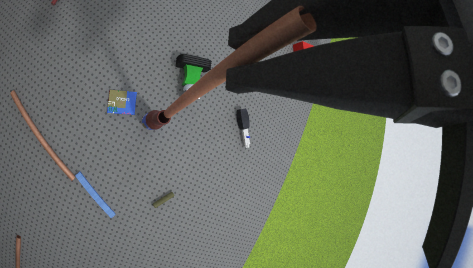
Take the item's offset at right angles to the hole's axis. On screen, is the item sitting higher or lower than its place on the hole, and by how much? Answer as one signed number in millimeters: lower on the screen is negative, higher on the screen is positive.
+3.4 mm
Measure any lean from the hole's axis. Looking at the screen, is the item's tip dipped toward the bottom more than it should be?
Yes
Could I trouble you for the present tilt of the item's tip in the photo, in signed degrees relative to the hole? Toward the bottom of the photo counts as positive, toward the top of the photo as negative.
+6°
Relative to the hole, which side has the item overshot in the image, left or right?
Right
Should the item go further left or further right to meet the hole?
left
